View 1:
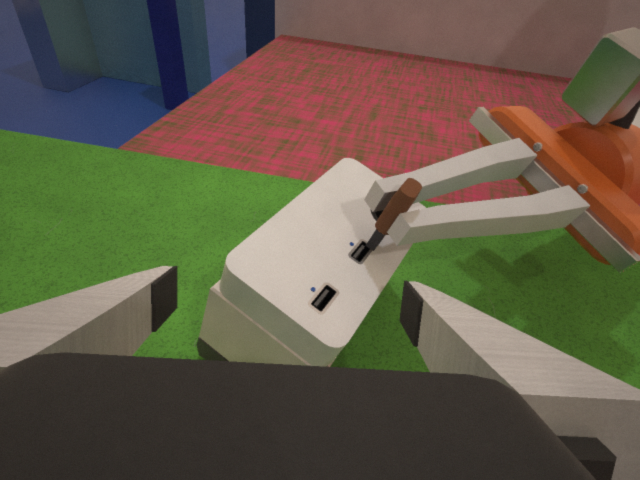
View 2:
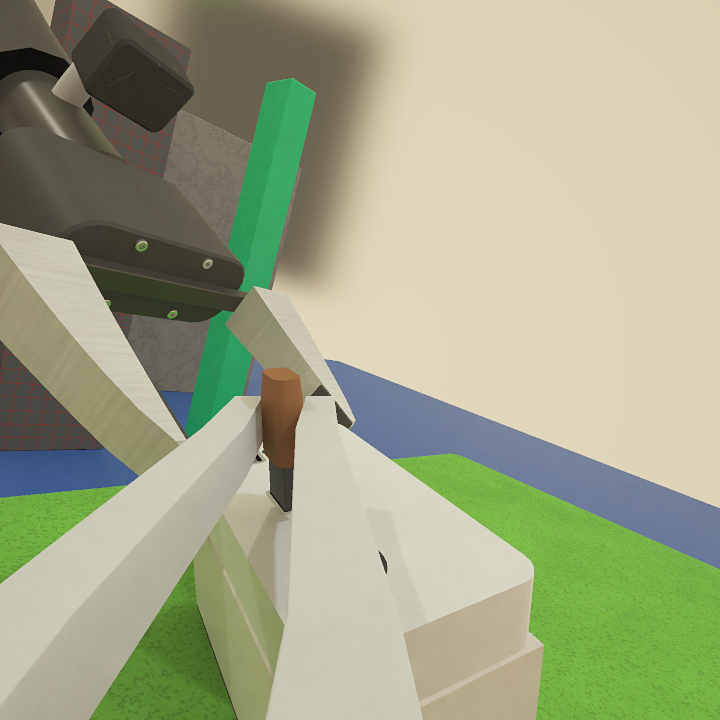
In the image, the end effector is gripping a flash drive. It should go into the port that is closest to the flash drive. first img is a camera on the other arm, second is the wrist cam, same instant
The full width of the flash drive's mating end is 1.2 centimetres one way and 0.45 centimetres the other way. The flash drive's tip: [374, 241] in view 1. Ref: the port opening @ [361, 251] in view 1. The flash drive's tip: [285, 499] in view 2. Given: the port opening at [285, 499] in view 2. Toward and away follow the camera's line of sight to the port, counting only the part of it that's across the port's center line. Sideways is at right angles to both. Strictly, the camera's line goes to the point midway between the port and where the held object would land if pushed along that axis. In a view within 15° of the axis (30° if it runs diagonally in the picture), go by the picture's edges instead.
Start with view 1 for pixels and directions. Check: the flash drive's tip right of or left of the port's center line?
Right

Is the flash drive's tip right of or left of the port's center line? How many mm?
2.7 mm right

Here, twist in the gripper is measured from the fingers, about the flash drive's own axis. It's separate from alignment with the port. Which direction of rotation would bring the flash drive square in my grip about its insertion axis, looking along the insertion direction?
Clockwise

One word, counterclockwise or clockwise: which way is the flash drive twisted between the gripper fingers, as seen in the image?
counterclockwise

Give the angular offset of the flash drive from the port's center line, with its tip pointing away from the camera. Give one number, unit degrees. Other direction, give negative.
+0.3

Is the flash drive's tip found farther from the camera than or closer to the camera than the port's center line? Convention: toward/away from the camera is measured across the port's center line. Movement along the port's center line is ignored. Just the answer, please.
Farther

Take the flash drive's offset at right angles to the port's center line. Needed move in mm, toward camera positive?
6.2 mm
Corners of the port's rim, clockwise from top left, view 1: [362, 240], [371, 247], [359, 262], [350, 255]
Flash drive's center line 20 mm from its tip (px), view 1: [394, 212]
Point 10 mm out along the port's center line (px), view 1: [370, 237]
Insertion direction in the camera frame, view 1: [-0.32, 0.62, 0.71]
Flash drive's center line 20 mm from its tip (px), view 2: [282, 428]
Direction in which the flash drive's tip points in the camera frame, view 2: [0.00, 0.97, 0.24]
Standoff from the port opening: 3.9 mm
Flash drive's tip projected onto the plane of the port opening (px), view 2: [285, 512]
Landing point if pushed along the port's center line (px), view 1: [371, 246]
